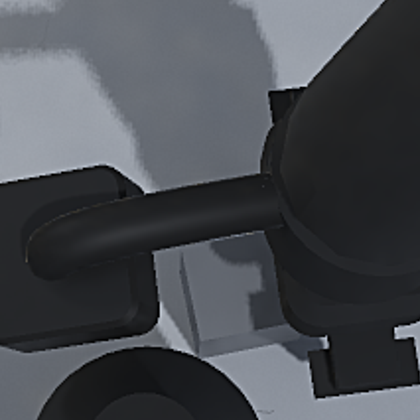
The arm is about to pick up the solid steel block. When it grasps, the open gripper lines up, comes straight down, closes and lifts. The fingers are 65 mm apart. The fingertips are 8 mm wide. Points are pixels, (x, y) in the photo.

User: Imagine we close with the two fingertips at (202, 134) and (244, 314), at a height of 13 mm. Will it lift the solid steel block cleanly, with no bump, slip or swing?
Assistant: No.
